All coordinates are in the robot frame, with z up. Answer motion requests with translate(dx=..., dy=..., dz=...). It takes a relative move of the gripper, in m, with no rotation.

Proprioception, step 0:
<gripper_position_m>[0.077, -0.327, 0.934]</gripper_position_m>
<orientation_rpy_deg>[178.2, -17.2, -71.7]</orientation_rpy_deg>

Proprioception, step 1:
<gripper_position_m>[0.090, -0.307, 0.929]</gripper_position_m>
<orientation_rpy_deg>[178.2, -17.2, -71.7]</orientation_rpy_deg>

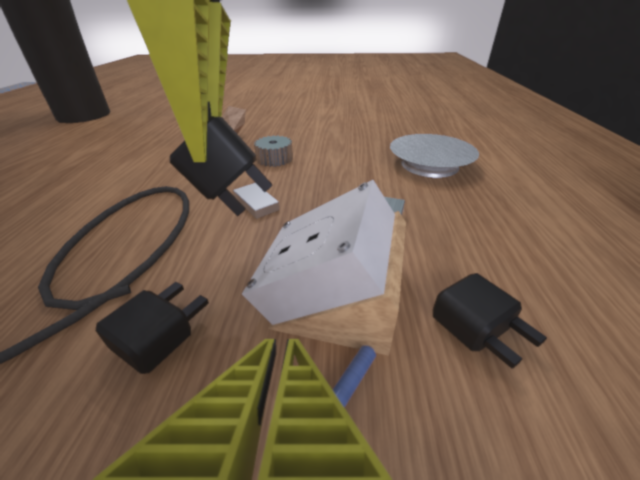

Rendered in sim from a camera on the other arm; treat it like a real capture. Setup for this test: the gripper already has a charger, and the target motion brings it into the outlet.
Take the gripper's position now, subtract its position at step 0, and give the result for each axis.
[0.013, 0.020, -0.005]
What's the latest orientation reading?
[178.2, -17.2, -71.7]
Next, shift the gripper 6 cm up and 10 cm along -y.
translate(dx=0.000, dy=-0.100, dz=0.060)
